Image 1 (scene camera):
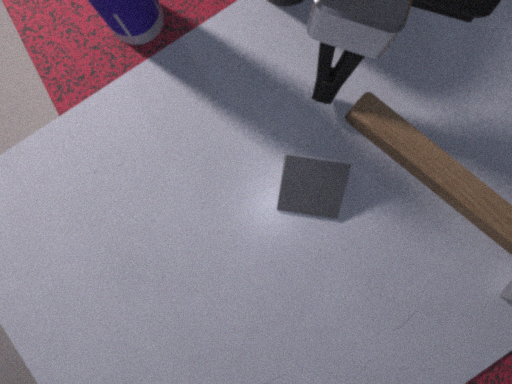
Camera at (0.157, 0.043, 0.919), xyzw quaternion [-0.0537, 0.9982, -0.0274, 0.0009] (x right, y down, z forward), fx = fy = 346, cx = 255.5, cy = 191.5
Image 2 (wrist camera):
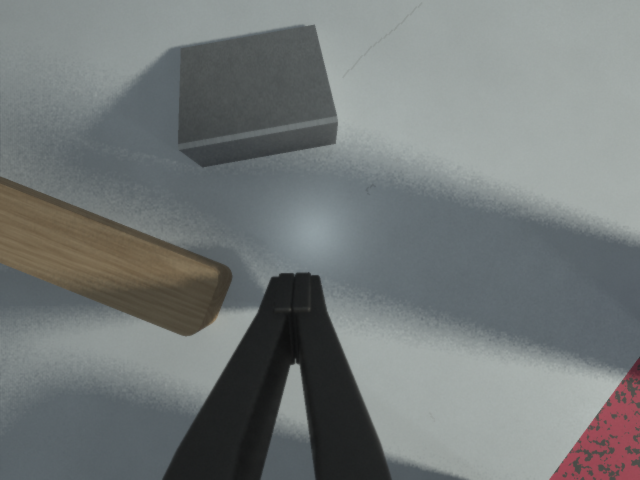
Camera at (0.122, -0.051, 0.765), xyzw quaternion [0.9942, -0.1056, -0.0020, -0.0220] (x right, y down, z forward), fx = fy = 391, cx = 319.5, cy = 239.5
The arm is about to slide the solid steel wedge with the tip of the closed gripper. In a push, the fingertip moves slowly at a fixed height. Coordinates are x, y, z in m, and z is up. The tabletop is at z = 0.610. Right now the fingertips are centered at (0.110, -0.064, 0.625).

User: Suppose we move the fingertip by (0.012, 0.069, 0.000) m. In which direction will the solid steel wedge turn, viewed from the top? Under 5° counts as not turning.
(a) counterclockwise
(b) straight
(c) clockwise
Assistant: a
